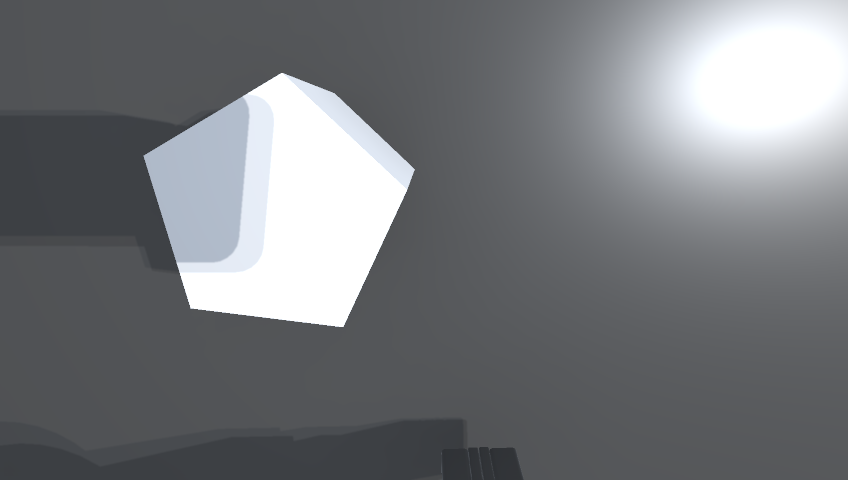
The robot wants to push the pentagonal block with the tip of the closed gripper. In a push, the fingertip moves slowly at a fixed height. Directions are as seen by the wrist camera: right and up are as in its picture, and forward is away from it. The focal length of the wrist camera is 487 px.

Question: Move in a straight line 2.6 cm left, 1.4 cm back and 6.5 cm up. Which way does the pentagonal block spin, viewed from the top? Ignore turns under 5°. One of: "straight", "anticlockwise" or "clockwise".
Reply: anticlockwise

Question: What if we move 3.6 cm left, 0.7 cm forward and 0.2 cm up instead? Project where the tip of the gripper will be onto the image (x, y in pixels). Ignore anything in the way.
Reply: [341, 457]

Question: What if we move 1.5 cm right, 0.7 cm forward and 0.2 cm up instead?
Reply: [532, 455]
